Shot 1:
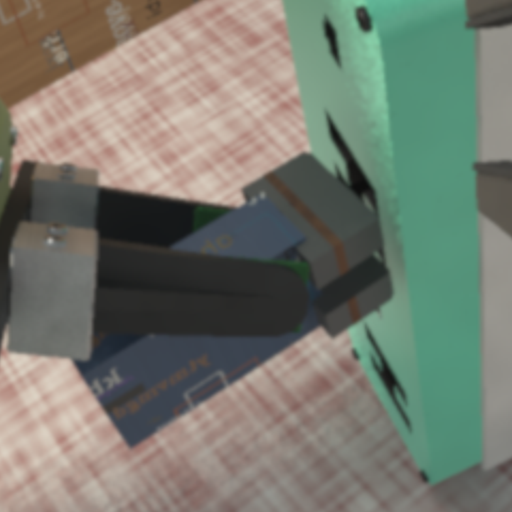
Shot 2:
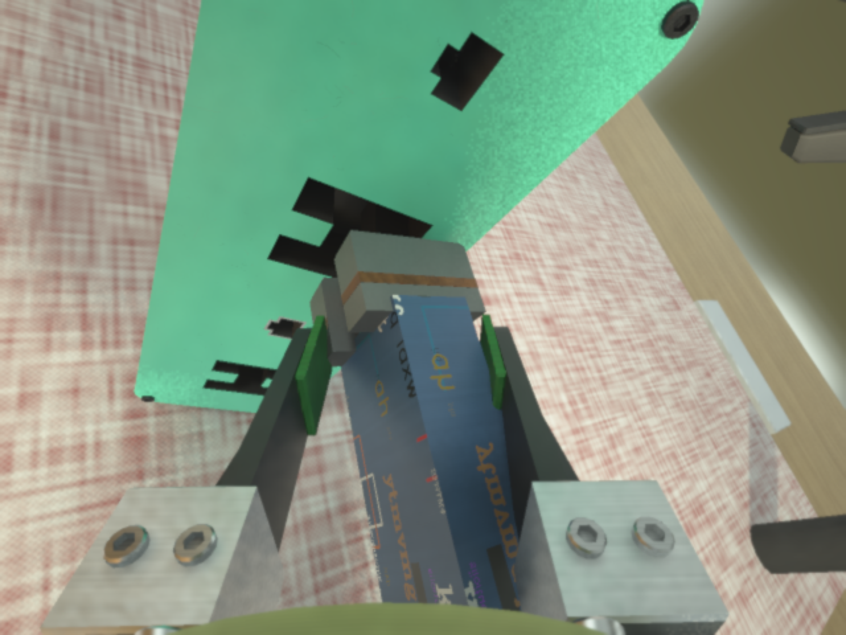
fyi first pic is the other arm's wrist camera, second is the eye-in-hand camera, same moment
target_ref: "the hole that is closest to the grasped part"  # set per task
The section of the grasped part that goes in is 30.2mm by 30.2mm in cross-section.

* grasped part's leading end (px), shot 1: [352, 223]
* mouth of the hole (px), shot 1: [355, 188]
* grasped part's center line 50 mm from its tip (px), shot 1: [180, 331]
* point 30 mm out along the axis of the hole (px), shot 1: [246, 232]
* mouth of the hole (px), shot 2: [347, 242]
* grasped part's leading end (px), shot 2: [383, 270]
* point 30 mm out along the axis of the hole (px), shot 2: [344, 350]
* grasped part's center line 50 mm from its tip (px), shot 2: [432, 472]
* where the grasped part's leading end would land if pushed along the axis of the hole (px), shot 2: [383, 253]
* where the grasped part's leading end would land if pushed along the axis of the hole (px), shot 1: [371, 215]

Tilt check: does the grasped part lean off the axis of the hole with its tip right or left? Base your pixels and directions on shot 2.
left

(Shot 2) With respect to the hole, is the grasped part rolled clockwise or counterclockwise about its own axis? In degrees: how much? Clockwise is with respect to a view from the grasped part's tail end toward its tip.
counterclockwise, 4°

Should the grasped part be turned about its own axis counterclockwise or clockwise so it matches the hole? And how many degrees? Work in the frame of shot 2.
clockwise, 4°

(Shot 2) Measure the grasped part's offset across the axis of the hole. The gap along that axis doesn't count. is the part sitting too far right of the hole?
yes

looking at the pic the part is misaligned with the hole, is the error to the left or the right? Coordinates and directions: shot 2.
to the right

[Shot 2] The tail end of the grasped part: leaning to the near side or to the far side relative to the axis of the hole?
far side

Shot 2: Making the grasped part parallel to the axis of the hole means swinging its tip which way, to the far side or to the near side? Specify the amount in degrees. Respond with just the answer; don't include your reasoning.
far side, 5°

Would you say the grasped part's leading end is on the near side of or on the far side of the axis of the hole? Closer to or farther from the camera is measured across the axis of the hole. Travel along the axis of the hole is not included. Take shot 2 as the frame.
far side

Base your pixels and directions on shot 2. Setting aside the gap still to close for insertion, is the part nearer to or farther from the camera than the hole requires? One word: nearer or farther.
farther

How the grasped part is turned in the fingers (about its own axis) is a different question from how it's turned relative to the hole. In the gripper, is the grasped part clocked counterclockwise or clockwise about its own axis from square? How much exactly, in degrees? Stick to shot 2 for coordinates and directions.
clockwise, 29°

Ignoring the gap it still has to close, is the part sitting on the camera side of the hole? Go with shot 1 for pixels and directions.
Yes

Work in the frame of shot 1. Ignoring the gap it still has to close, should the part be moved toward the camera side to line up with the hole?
No

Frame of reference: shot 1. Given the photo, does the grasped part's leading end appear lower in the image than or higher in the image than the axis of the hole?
lower

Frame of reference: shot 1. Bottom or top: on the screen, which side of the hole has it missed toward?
bottom
